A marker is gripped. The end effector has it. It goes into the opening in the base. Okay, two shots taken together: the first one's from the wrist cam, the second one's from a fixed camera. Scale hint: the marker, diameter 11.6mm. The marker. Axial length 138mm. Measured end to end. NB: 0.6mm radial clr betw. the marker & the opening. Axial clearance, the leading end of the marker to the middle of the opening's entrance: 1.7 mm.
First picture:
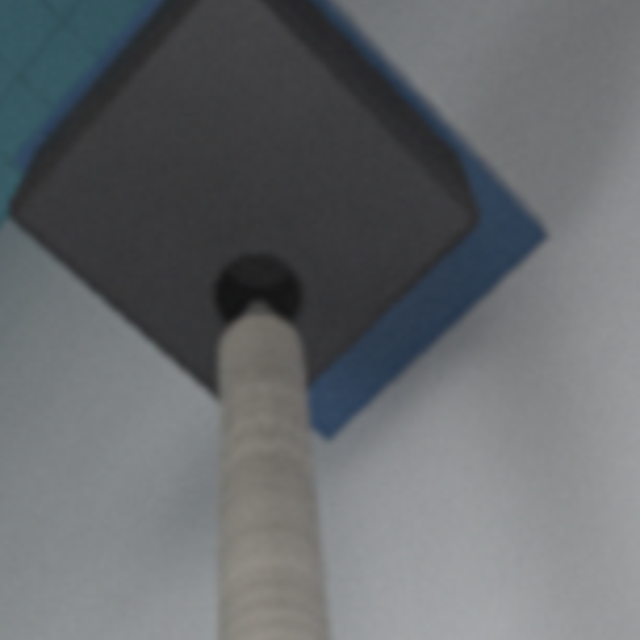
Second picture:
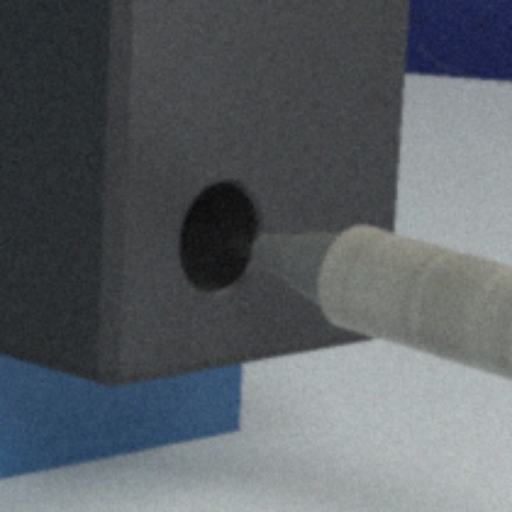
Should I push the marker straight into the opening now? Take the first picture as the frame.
Yes. It's lined up and straight, so guide it straight in.
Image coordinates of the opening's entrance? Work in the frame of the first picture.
(258, 297)
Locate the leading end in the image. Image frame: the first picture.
(258, 301)
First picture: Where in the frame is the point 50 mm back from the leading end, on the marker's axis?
(265, 458)
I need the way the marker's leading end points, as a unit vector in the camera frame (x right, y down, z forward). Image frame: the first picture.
[-0.03, -0.60, 0.80]
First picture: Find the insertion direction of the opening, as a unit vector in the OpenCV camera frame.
[0.00, -0.57, 0.82]
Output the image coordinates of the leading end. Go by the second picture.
(232, 240)
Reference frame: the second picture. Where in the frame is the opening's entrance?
(221, 238)
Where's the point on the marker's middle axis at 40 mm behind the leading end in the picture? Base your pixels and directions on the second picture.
(497, 318)
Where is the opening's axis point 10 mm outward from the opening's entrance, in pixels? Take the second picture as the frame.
(283, 252)
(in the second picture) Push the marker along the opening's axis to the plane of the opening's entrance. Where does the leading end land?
(222, 237)
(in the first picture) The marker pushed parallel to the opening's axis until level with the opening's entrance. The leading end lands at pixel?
(258, 297)
